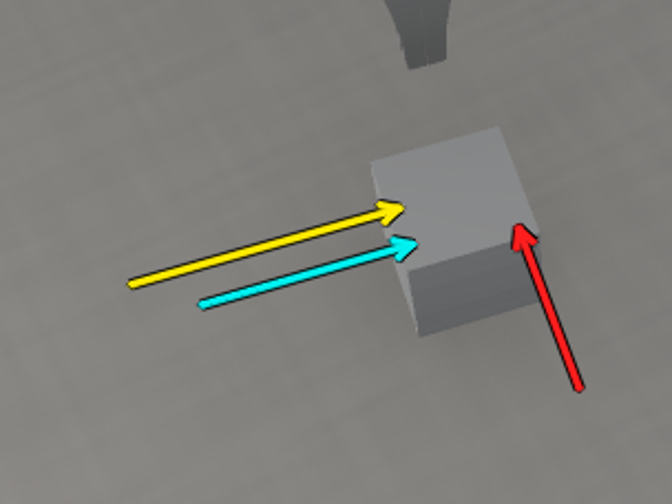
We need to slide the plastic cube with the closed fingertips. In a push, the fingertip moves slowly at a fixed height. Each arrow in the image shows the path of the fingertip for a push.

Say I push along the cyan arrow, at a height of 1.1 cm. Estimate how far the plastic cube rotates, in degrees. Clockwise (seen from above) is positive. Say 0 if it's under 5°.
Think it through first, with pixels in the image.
The push goes from [202, 304] to [412, 244].
In the image, it goes mostly right.
The center of mass is at [458, 232].
The push's line passes through the center of mass.
Pushing right, through the center of mass, slides it with almost no turn.
Answer: 0
